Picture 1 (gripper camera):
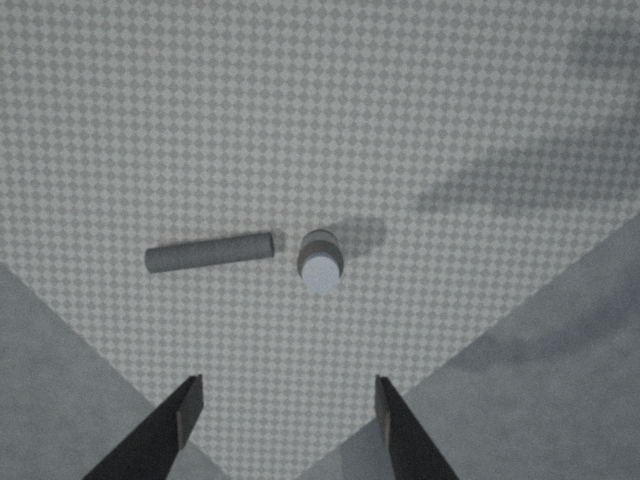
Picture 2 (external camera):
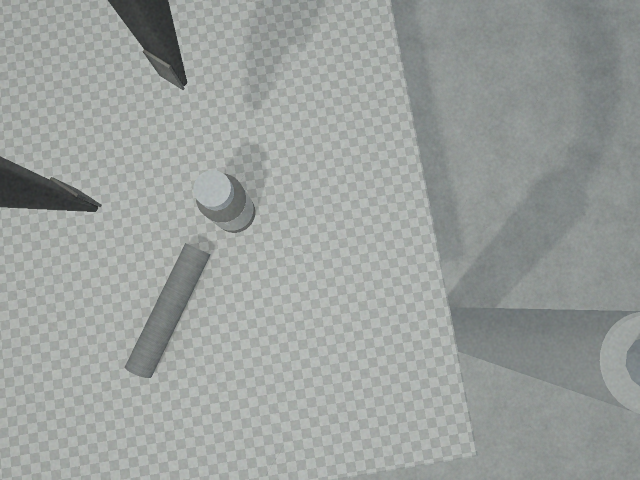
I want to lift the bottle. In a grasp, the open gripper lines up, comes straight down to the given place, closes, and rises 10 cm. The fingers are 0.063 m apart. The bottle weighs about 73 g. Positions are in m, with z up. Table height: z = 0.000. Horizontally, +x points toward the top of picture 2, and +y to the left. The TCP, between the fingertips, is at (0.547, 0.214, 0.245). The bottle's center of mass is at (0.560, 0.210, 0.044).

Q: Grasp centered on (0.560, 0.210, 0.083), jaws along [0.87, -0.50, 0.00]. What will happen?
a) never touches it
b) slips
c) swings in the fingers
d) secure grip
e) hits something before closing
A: d
